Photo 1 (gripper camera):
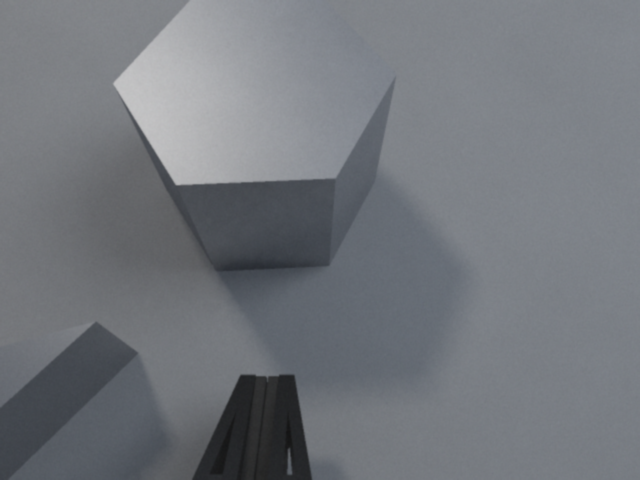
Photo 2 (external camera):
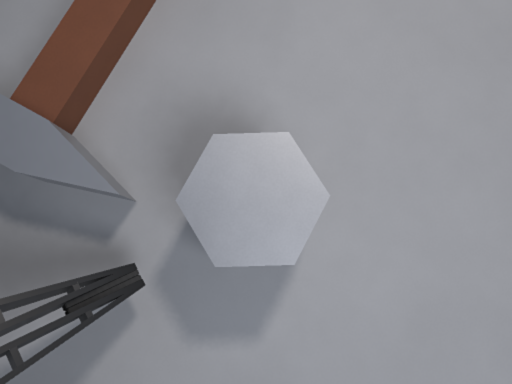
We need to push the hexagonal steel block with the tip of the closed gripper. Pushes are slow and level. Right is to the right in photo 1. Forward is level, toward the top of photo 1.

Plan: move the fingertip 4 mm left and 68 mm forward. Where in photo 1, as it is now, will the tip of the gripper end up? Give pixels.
(266, 139)

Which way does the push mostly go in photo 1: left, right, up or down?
up

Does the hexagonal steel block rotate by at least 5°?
No
